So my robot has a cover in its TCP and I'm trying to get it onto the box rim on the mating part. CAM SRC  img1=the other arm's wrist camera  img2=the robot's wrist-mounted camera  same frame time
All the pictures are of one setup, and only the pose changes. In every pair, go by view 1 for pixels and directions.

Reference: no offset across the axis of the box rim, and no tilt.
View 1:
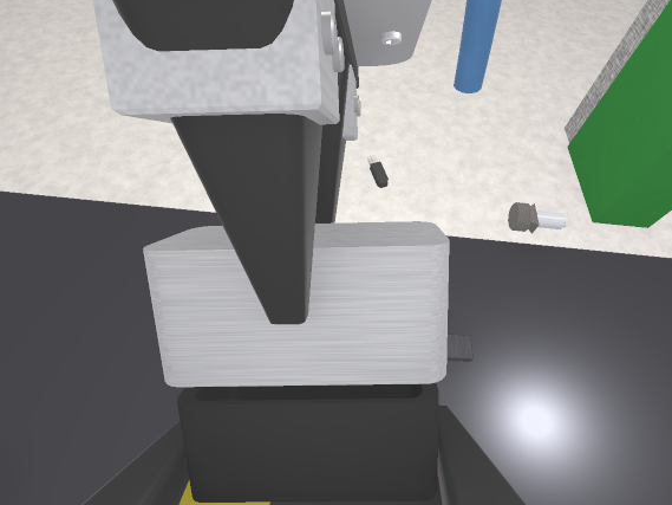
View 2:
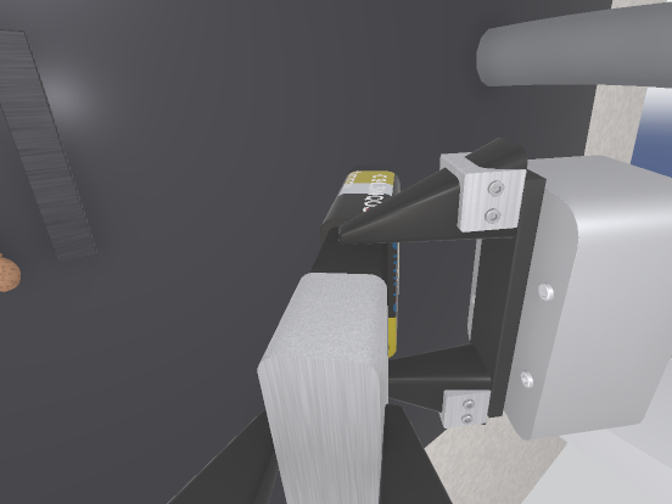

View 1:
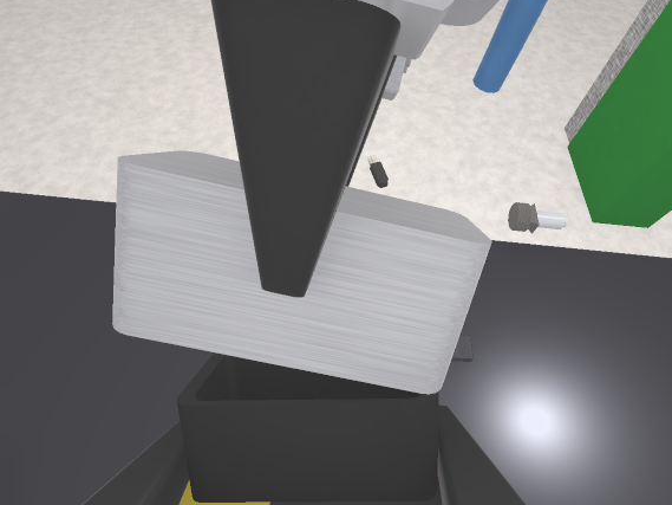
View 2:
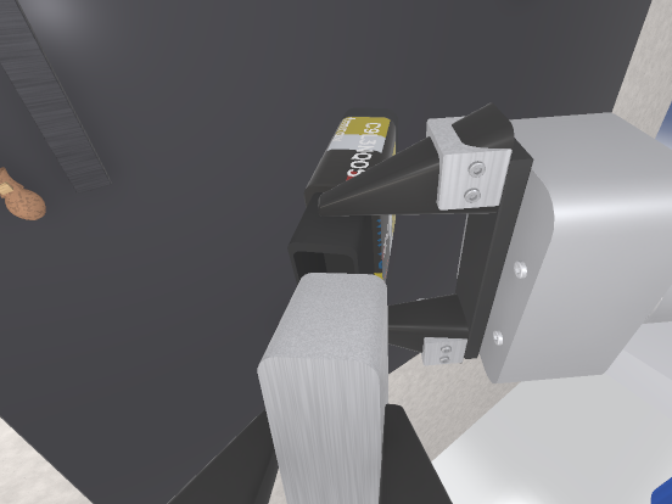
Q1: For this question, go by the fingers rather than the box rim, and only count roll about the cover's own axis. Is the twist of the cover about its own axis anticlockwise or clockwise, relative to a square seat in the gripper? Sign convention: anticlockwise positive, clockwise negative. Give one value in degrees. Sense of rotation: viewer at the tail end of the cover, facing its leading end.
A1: 0
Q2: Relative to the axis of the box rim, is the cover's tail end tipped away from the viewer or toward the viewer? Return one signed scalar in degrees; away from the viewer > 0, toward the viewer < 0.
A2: -7
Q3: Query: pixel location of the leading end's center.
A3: [293, 327]
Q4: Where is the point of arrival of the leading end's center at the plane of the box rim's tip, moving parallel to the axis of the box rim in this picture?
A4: [299, 398]
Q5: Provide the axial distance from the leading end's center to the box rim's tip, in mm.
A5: 16.0

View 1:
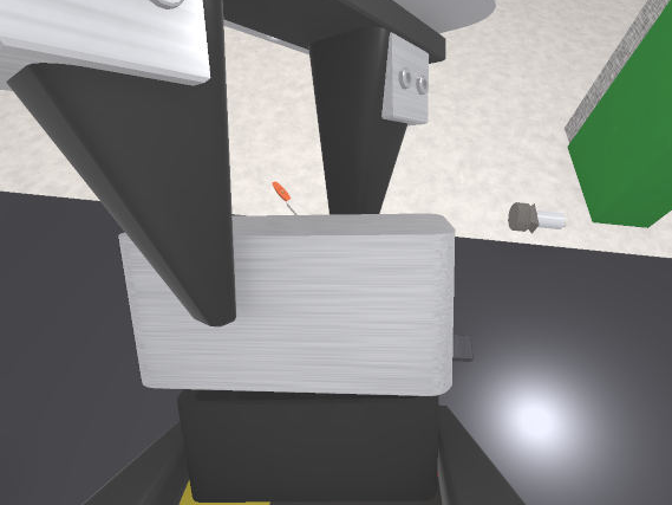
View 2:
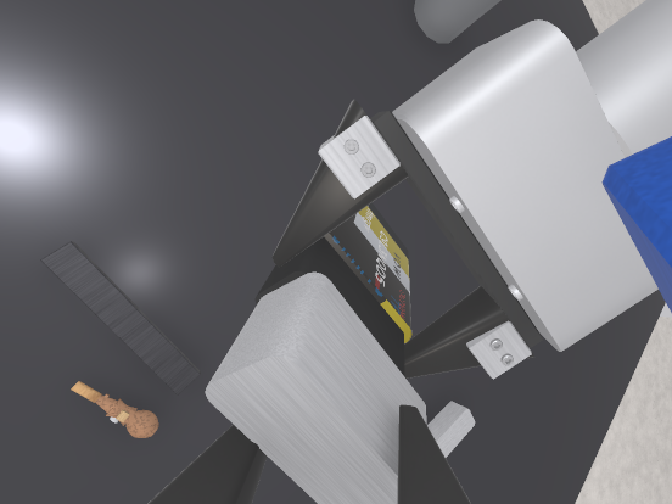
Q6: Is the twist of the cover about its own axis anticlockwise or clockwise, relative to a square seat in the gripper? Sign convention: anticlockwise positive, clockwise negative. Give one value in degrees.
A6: 31
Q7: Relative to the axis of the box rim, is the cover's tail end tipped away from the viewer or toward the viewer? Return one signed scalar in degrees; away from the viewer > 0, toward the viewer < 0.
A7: 1
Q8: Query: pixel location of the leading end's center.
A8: [304, 356]
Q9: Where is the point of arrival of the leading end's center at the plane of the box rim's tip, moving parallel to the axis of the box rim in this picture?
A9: [307, 392]
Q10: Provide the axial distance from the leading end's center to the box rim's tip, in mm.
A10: 8.5

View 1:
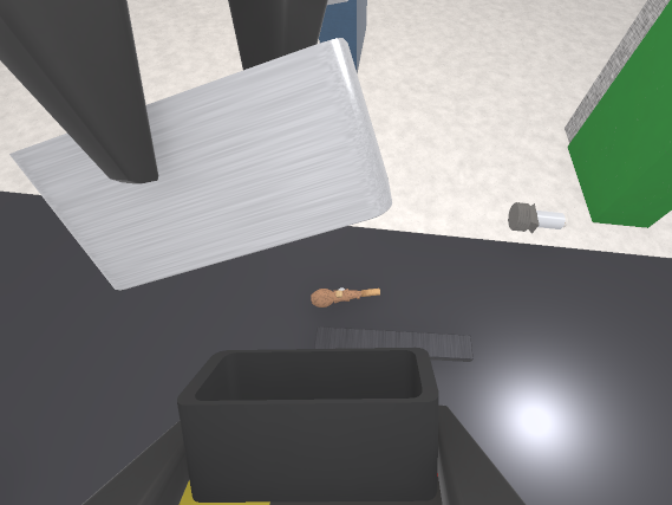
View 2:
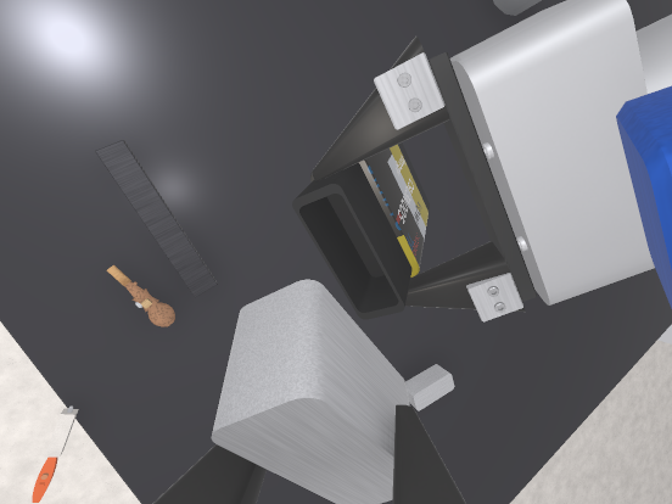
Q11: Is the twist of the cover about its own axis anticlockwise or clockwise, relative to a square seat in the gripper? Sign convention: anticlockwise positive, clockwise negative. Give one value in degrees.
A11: 23
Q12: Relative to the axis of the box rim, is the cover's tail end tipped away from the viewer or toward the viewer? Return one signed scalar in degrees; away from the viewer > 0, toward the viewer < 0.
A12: -9
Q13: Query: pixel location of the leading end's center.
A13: [259, 229]
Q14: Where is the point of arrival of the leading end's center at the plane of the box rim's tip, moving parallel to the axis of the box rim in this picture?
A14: [273, 372]
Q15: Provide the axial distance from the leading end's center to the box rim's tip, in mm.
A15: 34.3

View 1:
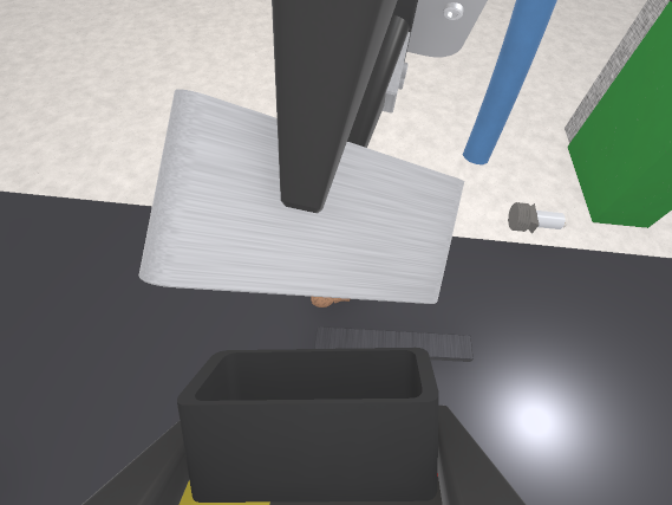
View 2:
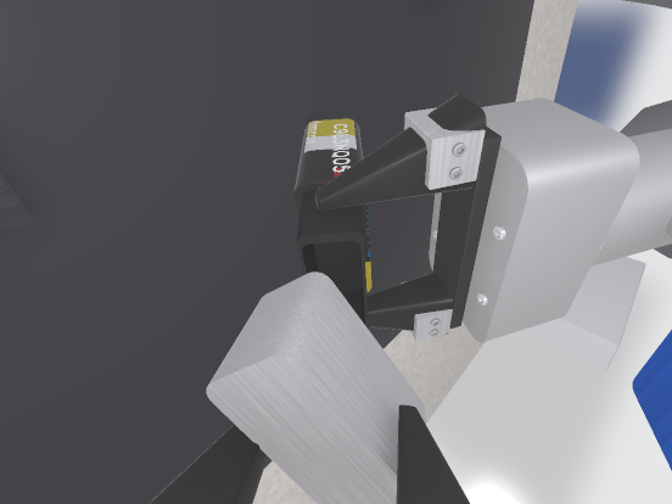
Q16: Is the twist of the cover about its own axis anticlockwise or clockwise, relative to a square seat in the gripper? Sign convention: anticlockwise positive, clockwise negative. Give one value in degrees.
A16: 30
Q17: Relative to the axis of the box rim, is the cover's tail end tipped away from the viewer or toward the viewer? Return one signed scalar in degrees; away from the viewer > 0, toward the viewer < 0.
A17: 6
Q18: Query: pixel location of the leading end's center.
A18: [307, 280]
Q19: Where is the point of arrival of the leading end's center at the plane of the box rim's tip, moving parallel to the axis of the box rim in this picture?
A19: [313, 379]
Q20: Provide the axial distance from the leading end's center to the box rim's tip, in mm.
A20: 23.6
